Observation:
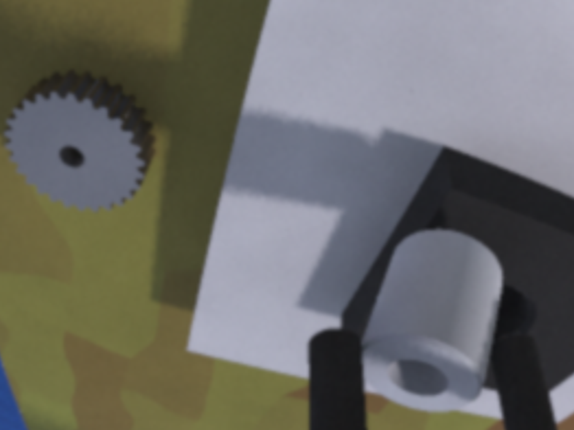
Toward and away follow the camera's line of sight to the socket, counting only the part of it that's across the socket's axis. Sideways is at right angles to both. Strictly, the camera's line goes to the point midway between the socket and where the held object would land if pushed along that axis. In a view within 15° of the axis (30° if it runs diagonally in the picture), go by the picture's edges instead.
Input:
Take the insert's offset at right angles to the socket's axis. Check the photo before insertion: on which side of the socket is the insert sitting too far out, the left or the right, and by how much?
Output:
The left, 7.3 mm
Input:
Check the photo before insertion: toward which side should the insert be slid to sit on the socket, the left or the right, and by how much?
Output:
The right, 7.3 mm
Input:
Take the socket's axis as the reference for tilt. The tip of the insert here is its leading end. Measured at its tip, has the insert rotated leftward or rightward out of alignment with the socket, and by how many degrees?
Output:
Rightward, 14°
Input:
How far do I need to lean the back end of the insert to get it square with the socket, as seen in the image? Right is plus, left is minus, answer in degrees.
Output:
14°
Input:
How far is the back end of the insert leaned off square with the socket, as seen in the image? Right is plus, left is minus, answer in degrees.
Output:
-14°
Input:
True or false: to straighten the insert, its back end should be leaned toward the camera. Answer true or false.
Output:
false
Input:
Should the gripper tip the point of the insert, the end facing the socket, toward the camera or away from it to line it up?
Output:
Toward the camera
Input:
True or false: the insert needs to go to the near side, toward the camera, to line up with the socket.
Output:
False
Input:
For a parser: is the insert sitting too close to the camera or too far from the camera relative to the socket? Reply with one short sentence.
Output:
It is too close to the camera.
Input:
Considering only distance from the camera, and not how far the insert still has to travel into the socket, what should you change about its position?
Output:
Move it farther from the camera
